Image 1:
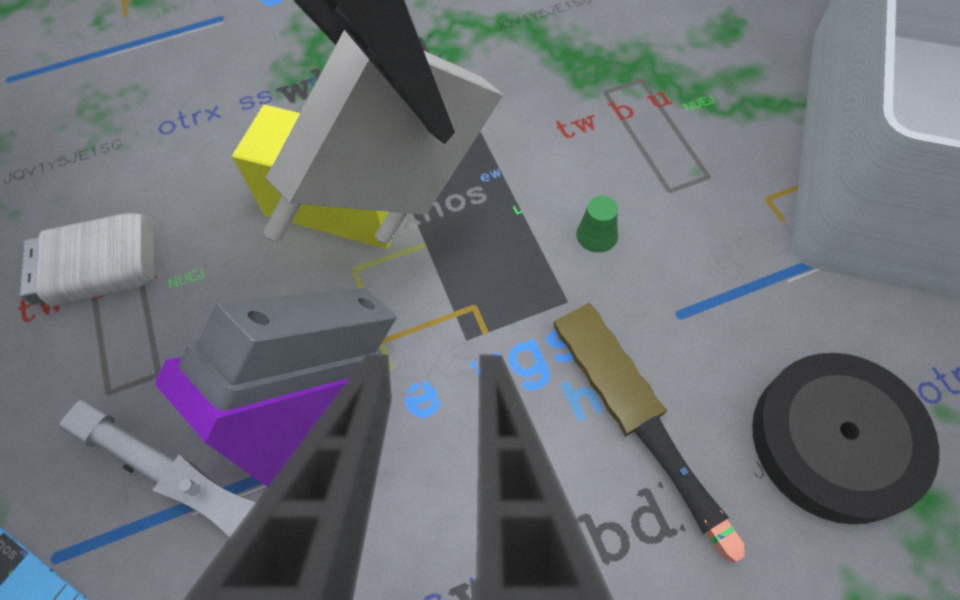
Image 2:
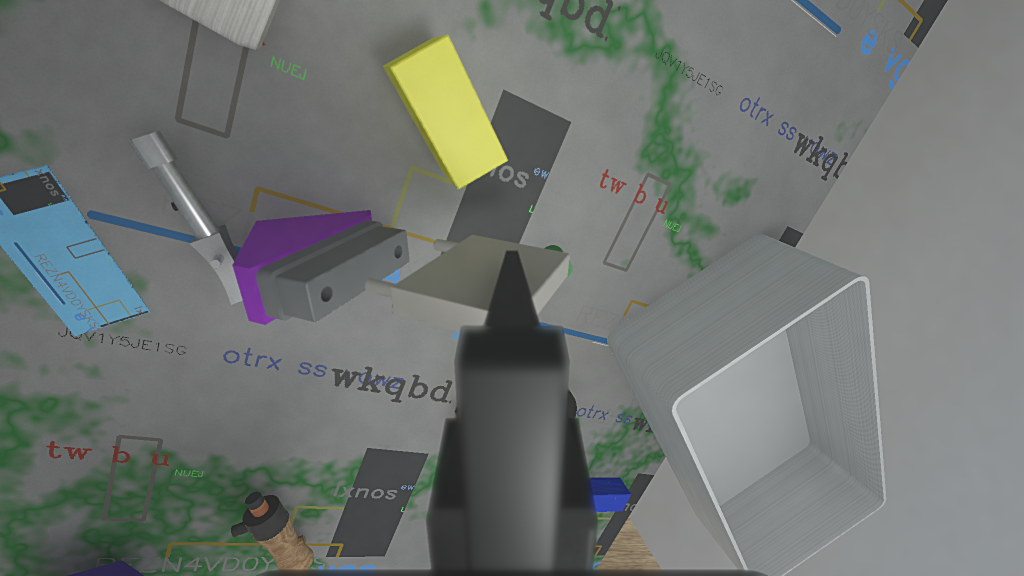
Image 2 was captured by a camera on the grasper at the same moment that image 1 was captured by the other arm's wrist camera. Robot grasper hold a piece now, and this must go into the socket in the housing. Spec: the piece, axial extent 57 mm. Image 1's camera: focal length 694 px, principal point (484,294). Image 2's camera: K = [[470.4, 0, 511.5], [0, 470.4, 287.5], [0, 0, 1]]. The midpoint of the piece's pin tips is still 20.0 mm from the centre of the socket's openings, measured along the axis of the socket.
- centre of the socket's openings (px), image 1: (318,310)
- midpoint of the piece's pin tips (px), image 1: (331,238)
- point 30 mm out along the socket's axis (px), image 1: (364,223)
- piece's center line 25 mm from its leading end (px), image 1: (375,165)
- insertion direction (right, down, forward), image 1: [-0.51, 0.80, 0.34]
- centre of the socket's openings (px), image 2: (366,271)
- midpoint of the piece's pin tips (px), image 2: (405,262)
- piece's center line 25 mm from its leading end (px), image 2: (463,275)
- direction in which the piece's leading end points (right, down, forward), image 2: [-0.92, -0.21, 0.32]
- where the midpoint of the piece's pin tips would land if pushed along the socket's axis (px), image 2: (363,255)
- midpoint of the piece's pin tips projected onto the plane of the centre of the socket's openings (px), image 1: (302,295)
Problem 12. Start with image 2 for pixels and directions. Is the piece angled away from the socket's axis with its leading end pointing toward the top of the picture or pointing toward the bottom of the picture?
up
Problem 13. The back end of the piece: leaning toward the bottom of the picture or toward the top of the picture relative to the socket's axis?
down
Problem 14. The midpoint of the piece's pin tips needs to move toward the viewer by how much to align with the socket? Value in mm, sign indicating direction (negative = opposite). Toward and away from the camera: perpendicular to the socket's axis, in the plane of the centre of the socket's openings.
-3.5
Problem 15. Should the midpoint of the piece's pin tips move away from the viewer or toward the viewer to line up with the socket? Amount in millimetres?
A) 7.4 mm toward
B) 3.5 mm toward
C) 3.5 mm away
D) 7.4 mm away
C
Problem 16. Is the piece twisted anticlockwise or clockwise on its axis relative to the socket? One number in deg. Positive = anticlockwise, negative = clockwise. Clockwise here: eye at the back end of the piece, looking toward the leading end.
-1.4
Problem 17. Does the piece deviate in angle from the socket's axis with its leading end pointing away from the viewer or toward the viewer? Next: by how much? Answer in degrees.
toward, 1.6°
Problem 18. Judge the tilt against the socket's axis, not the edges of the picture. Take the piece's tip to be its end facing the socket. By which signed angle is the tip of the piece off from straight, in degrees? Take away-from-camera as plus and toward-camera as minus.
-1.6°
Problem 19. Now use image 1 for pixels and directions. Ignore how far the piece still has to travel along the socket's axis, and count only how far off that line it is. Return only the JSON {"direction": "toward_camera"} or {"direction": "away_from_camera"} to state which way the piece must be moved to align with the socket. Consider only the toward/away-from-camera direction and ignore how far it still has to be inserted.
{"direction": "toward_camera"}
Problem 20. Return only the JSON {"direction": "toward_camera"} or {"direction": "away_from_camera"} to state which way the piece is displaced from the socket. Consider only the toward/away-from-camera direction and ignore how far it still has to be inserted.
{"direction": "away_from_camera"}
